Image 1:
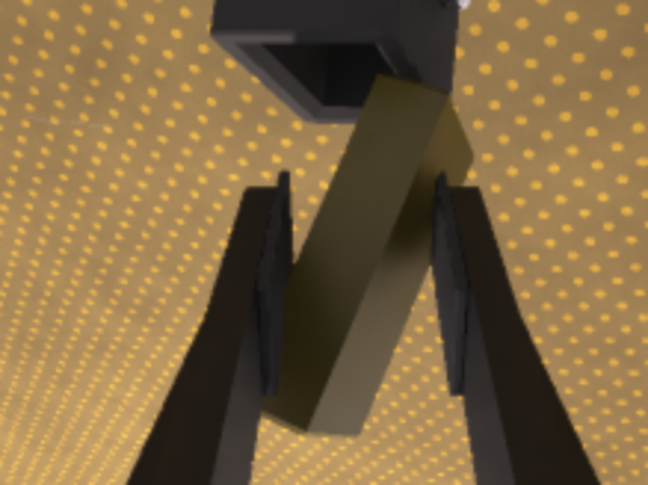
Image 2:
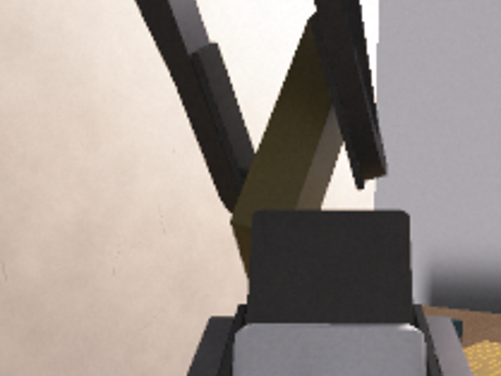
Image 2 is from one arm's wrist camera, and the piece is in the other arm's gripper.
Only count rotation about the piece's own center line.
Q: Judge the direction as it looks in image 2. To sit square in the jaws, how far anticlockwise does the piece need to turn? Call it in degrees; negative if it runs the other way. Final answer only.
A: 16
